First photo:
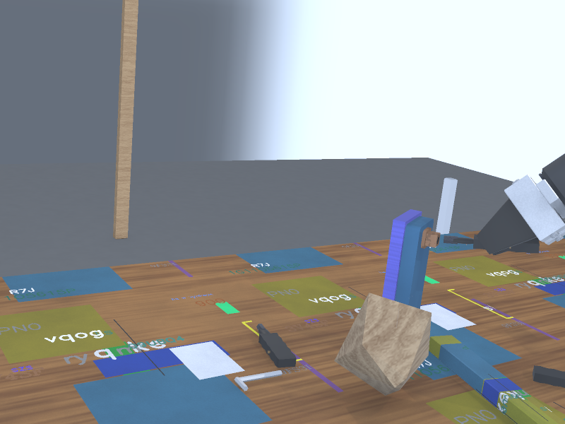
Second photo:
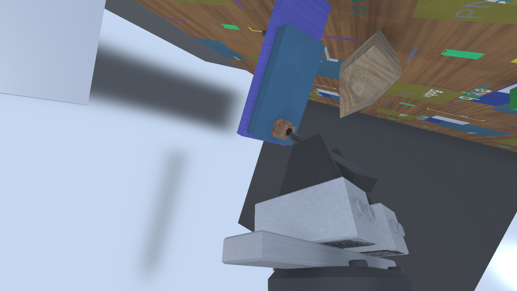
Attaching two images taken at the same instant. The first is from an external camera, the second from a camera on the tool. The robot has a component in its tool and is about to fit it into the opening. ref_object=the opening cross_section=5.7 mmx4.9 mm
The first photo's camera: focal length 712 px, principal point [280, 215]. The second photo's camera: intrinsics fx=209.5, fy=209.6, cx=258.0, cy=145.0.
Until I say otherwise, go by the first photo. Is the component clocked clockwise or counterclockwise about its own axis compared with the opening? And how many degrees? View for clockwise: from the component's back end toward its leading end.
Can't tell exactly from this view: somewhere between 28 degrees clockwise and 9 degrees counterclockwise. I'd look again from closer, or from another side.

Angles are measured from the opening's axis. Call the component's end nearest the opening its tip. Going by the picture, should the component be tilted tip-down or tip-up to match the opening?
tip-up

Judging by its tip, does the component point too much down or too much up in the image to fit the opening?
down

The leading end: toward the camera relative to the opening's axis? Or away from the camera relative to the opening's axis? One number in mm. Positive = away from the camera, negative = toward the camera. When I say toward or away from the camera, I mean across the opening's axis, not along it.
0

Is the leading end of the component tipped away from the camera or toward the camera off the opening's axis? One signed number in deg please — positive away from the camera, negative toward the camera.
-9

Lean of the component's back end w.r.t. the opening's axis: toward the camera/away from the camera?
Away
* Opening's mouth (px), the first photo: [438, 240]
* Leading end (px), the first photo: [443, 239]
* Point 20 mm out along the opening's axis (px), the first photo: [468, 247]
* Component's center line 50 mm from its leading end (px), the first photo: [524, 245]
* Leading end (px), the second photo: [291, 135]
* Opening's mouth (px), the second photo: [289, 132]
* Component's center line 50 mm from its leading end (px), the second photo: [347, 173]
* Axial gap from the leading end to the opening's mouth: 4 mm
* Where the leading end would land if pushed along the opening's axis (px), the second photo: [288, 134]
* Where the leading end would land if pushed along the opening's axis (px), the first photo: [438, 238]

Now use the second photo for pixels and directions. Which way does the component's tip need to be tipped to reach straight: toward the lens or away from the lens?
Toward the lens, by 10°.

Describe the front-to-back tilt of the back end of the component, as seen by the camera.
Leaning toward the camera
